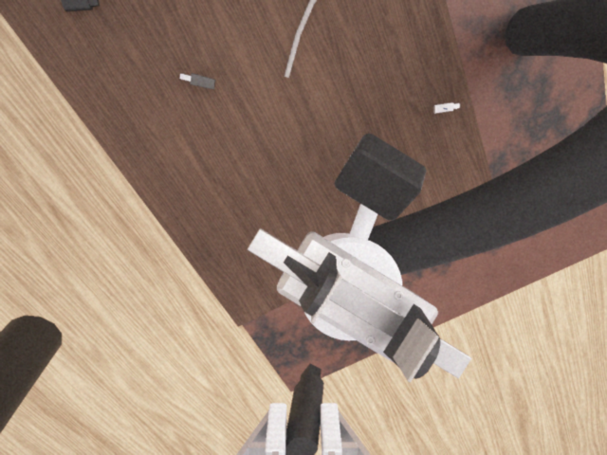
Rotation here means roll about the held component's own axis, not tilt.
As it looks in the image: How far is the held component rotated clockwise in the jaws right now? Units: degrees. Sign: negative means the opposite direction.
28.7
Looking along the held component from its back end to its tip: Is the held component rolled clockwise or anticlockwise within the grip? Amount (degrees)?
Clockwise, 28.7 degrees
